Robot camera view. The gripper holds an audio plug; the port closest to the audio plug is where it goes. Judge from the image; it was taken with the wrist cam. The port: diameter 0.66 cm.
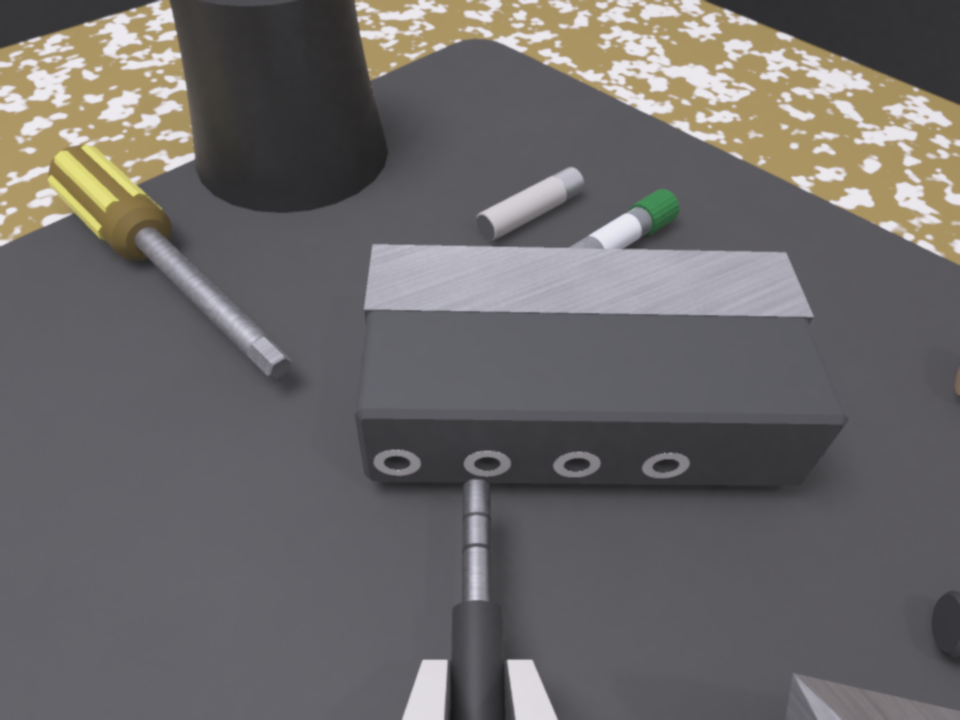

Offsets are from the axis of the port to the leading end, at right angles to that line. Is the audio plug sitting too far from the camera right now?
No
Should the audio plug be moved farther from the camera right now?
Yes
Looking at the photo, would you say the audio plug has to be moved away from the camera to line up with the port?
Yes
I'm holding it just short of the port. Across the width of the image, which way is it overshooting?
To the left.
